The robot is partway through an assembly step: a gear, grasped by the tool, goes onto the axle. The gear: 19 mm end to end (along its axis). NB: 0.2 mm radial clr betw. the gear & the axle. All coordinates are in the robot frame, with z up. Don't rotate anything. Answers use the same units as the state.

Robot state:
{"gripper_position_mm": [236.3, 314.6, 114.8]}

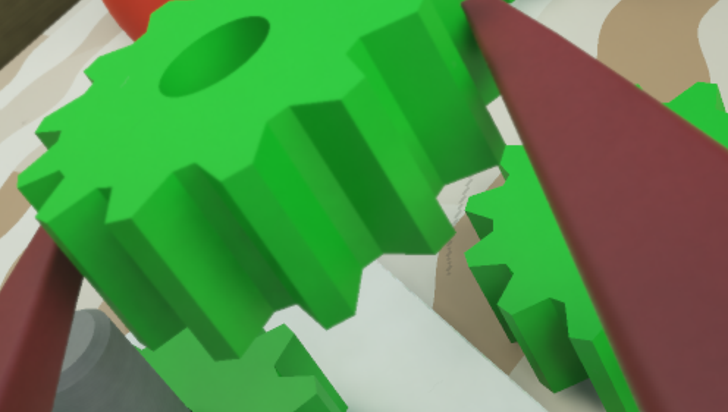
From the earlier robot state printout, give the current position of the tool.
[236.3, 314.6, 114.8]

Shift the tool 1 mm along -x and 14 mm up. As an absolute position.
[235.3, 314.6, 128.8]
